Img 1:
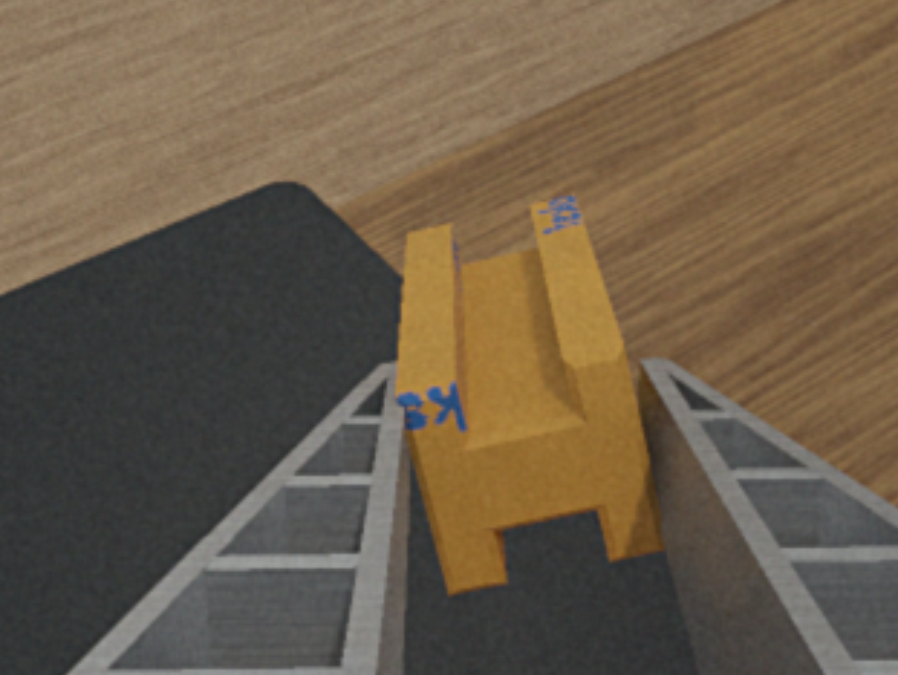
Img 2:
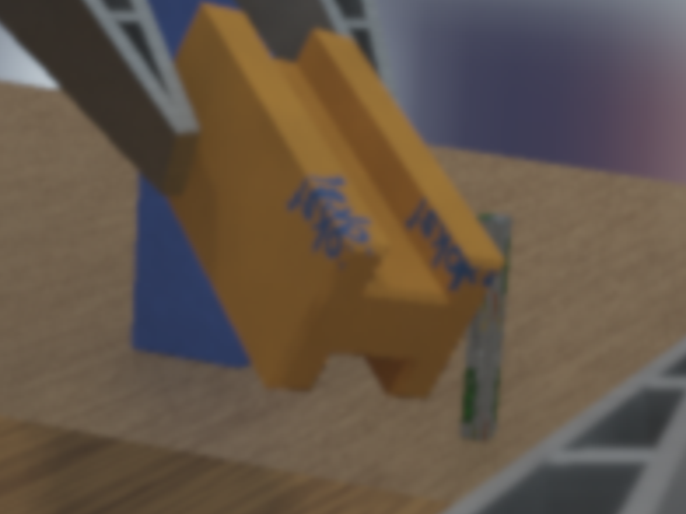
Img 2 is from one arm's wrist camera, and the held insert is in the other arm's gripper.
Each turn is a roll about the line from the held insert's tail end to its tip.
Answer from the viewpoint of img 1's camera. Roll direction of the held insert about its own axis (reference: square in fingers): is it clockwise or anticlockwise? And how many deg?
13 deg anticlockwise

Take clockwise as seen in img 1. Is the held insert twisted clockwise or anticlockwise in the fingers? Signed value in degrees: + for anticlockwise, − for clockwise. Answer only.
+13

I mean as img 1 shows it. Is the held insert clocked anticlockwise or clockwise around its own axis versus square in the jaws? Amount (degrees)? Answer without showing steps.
13 deg anticlockwise
